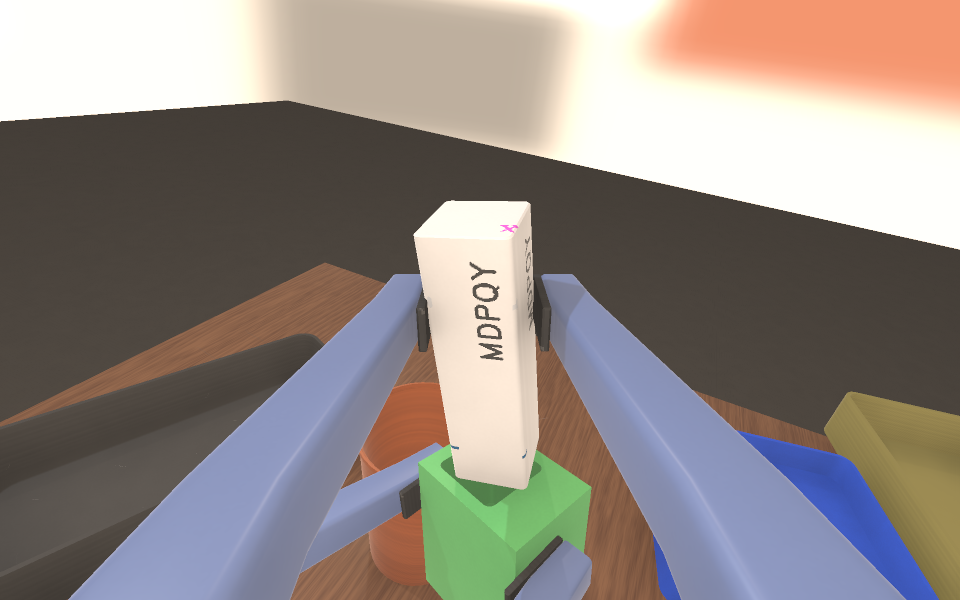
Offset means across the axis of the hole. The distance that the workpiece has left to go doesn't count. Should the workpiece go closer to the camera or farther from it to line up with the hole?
Closer
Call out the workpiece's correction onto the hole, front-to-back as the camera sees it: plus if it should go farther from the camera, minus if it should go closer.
-3 mm
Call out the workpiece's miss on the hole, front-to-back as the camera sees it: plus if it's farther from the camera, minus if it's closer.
+3 mm
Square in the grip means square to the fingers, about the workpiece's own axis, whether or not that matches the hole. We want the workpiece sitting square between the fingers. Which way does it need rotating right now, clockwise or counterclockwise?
It needs rotating counterclockwise, by 16°.
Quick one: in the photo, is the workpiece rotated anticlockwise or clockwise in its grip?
It's rotated clockwise in its grip.
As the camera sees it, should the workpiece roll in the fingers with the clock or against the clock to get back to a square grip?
against the clock
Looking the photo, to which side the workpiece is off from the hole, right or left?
Right
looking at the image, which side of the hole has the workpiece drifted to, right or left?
right
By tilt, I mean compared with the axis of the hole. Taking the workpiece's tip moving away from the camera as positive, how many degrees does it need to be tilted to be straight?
-8°
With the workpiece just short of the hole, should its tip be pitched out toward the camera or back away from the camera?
Out toward the camera
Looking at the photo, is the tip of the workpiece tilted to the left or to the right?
To the right.
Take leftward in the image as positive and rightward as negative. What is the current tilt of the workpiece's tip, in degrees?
-5°
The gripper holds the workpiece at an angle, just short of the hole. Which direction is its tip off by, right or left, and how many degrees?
Right, 5 degrees
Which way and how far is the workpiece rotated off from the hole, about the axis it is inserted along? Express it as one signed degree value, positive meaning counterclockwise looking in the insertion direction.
+31°
